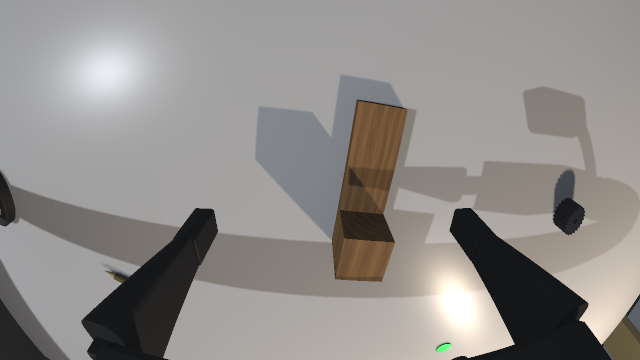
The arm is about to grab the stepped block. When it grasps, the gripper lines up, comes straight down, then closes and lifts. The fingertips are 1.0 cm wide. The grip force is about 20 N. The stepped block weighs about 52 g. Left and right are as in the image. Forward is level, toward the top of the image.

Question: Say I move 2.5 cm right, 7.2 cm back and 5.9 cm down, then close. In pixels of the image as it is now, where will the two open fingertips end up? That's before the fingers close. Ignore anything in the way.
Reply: (289, 262) and (428, 258)

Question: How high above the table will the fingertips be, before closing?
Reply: 3.0 cm

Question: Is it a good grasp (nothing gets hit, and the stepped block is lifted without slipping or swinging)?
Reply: Yes

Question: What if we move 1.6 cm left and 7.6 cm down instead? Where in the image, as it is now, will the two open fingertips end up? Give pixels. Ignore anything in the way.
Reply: (230, 164) and (385, 164)

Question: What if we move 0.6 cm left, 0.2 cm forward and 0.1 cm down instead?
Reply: (203, 216) and (440, 217)
